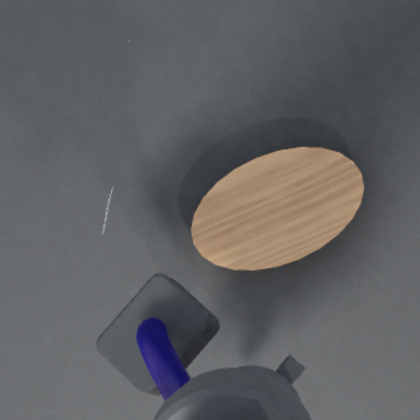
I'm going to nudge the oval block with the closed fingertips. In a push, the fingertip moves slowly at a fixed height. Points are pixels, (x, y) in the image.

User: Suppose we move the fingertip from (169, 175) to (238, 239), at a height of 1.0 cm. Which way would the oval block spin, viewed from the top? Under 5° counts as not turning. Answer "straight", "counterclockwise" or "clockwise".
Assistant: counterclockwise
